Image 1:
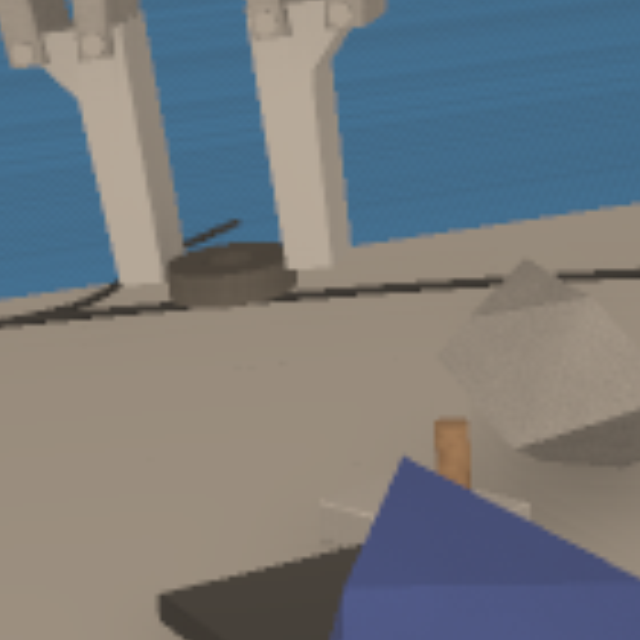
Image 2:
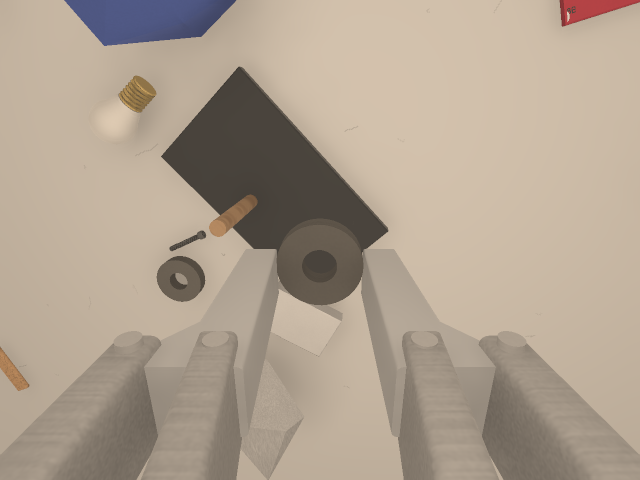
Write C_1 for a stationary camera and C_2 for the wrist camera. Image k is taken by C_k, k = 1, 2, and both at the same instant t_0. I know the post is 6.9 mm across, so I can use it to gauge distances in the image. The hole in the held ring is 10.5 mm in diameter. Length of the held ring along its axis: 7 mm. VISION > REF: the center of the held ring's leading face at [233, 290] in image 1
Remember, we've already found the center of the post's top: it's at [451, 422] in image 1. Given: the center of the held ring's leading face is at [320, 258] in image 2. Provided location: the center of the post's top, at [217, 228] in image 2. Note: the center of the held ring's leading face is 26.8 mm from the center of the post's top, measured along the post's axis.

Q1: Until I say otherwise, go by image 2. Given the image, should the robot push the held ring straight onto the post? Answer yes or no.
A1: No. Tilt the held ring's tail end 3° to the left, pivoting on its leading end. Shift the held ring 43.8 mm to the left. Then guide it straight on.
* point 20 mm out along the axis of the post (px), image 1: [447, 327]
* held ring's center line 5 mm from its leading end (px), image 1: [230, 266]
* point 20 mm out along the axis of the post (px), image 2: [196, 246]
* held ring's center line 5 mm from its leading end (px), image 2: [319, 264]
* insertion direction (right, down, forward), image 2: [0.11, -0.33, 0.94]
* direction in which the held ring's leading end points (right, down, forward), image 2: [0.05, -0.33, 0.94]
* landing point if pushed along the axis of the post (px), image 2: [328, 231]
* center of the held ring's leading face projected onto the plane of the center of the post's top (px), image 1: [242, 416]

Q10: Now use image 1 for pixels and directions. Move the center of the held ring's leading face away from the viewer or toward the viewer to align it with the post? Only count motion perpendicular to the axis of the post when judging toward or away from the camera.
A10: toward

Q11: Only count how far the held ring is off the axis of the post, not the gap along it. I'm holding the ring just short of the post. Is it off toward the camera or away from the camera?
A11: It's off away from the camera.
